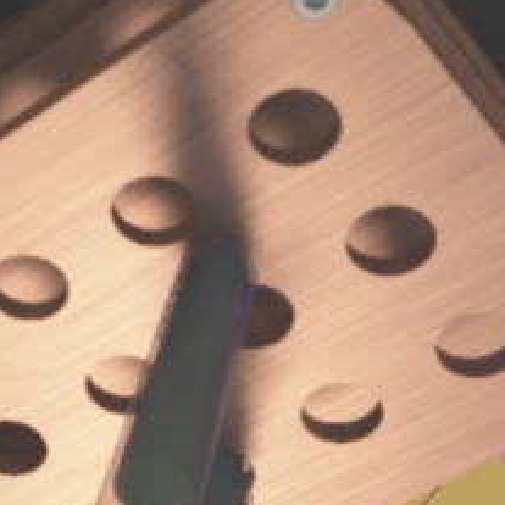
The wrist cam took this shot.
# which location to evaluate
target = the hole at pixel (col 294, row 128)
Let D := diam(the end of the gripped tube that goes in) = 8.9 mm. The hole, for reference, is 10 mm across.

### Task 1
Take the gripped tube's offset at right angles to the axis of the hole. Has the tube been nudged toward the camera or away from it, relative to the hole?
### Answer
Away from it
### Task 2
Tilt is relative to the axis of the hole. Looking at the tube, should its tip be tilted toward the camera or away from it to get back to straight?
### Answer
toward
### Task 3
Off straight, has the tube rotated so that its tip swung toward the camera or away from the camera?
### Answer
Away from the camera
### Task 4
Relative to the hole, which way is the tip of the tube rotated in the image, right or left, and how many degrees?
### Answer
Right, 11 degrees
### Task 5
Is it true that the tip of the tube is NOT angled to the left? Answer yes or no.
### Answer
yes
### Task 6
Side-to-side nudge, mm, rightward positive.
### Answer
9.6 mm
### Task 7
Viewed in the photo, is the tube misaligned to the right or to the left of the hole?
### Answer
Left
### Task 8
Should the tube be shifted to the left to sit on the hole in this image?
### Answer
No
